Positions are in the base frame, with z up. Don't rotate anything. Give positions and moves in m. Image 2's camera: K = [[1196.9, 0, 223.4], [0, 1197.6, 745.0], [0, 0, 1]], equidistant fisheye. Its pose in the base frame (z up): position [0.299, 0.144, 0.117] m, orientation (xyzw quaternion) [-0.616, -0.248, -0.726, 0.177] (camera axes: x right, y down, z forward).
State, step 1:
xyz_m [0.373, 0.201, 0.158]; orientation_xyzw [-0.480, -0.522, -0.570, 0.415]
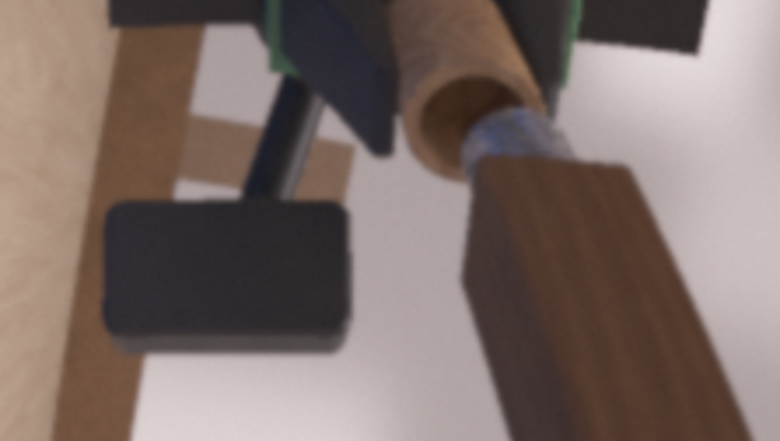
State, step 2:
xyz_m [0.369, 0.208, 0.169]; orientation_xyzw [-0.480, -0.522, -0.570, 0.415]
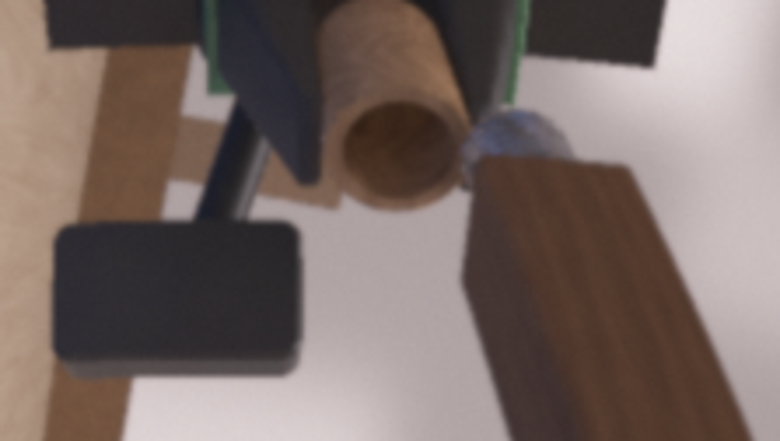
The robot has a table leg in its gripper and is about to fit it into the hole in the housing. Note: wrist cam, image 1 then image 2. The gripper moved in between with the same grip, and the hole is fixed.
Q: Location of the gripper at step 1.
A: [0.373, 0.201, 0.158]
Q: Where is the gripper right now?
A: [0.369, 0.208, 0.169]
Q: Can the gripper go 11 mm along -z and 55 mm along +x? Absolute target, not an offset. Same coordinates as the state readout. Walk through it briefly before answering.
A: Now at [0.369, 0.208, 0.169]
Move by [0.055, 0.000, -0.011]
x: 0.369 + 0.055 = 0.424
y: 0.208 + 0.000 = 0.208
z: 0.169 - 0.011 = 0.158
So: [0.424, 0.208, 0.158]
